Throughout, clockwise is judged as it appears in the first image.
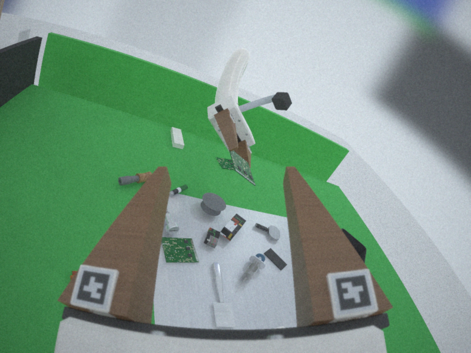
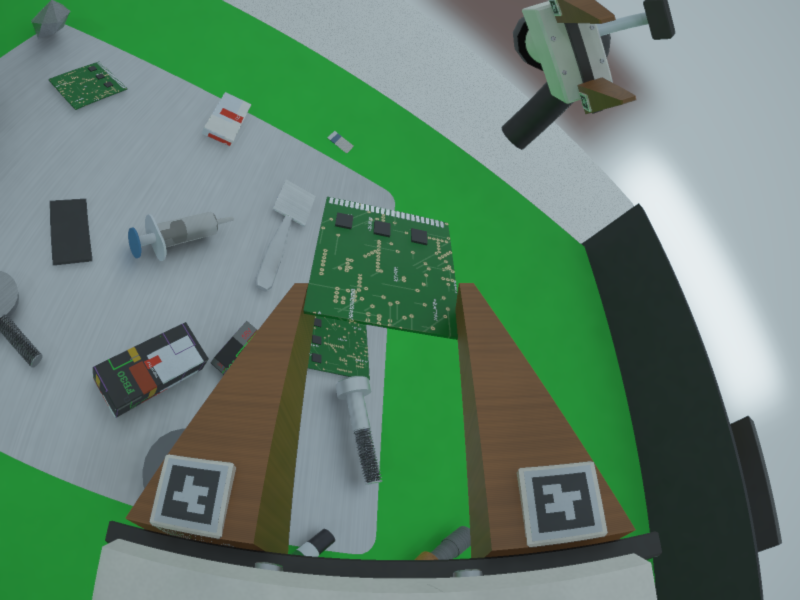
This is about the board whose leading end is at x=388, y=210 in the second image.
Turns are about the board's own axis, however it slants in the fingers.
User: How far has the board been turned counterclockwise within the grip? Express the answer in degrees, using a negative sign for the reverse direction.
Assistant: +16
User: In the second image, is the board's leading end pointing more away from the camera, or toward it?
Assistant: Away
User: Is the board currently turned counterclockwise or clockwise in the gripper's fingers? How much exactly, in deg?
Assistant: Counterclockwise, 16°
